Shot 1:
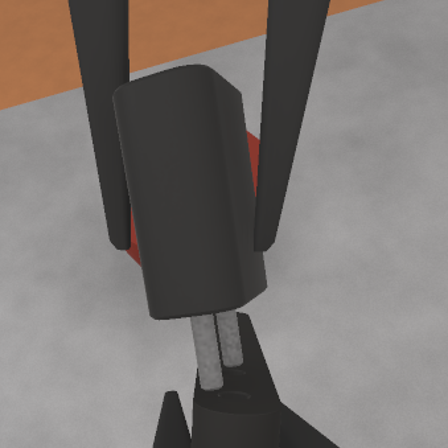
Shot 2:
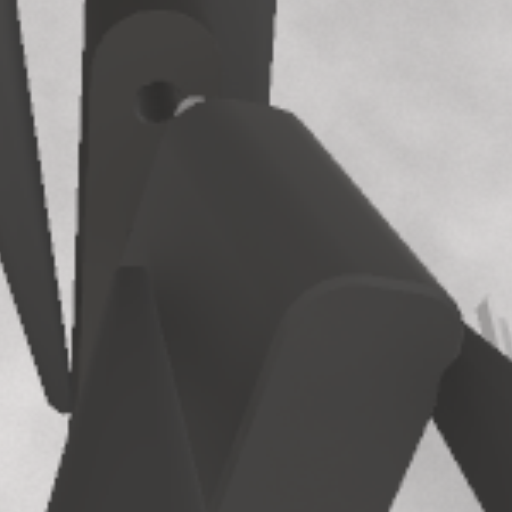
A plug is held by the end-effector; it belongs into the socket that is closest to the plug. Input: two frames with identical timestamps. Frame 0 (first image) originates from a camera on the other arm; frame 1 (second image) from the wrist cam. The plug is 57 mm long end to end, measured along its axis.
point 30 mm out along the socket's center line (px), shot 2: (172, 288)
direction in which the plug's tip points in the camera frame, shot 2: [-0.17, -0.43, 0.88]
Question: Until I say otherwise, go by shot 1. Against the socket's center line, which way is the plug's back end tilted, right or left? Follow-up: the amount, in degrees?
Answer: left, 11.0°
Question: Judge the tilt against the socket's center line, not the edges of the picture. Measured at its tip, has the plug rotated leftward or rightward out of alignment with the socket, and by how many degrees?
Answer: Rightward, 11.0°
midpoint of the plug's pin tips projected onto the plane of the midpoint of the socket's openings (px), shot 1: (223, 382)
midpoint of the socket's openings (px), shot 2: (153, 172)
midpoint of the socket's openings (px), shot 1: (232, 382)
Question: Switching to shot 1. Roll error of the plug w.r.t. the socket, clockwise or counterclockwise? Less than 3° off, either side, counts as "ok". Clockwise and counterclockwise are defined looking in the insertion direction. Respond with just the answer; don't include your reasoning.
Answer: clockwise
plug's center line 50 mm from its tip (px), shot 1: (186, 128)
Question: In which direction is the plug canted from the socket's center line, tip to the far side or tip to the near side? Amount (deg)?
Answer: near side, 0.7°
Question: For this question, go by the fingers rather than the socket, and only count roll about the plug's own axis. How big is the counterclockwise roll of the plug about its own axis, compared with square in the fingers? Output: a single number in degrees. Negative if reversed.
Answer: -13.6
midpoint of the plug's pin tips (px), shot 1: (223, 376)
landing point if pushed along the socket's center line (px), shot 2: (168, 174)
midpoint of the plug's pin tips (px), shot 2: (169, 178)
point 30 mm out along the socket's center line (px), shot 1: (240, 236)
